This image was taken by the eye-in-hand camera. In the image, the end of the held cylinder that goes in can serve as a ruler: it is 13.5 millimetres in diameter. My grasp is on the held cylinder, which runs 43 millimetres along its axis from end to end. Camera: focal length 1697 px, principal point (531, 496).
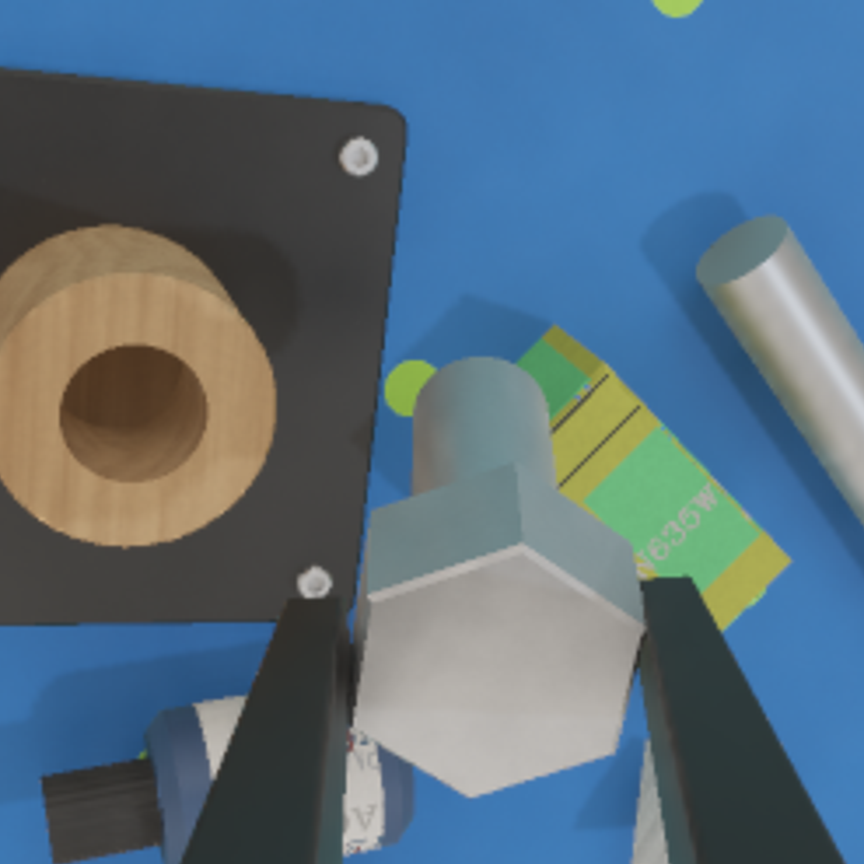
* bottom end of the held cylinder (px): (480, 417)
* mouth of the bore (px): (134, 414)
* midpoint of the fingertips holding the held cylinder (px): (491, 614)
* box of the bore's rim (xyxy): [59, 344, 207, 482]
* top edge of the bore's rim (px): (128, 344)
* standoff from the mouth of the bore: 5.5 mm
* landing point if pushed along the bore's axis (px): (464, 400)
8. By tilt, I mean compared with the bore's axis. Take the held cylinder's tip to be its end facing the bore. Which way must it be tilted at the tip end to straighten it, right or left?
left
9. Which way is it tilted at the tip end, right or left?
right
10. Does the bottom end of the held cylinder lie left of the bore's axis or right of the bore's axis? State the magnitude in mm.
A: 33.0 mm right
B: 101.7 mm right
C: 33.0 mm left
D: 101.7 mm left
A
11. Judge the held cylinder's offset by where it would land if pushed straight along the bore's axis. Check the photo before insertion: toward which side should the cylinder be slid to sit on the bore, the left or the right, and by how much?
The left, 33.0 mm
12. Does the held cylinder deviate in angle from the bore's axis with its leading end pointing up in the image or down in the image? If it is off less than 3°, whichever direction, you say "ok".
up
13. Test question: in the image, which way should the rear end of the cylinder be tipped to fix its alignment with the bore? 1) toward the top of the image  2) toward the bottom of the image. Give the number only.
1
